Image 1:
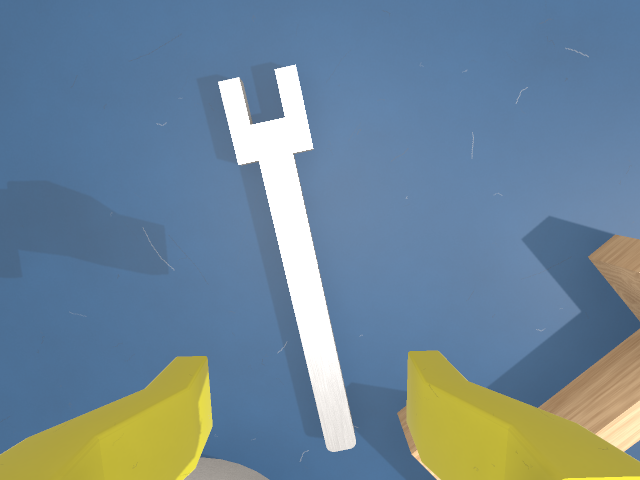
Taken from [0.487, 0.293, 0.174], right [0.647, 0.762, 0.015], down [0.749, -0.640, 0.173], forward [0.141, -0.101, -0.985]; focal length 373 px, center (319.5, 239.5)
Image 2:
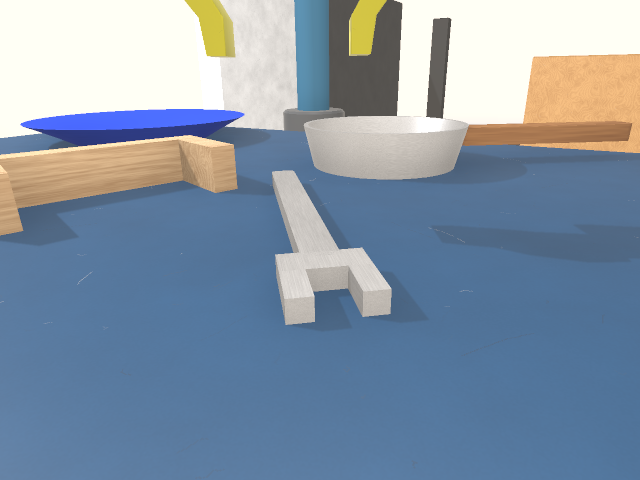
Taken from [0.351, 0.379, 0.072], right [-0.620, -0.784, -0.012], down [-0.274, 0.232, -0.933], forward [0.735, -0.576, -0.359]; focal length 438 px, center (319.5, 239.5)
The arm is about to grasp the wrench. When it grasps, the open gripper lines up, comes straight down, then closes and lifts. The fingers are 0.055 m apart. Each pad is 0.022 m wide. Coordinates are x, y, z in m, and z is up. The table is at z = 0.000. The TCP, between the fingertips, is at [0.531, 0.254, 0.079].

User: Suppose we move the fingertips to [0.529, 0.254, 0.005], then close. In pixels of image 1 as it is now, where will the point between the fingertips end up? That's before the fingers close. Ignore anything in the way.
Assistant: [308, 297]

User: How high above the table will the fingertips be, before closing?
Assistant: 0.005 m

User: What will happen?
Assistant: It's held firmly, and lifts cleanly.

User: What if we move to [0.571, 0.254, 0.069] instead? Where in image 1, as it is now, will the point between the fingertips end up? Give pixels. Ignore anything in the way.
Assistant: [390, 458]

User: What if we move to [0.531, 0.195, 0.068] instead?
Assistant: [172, 478]
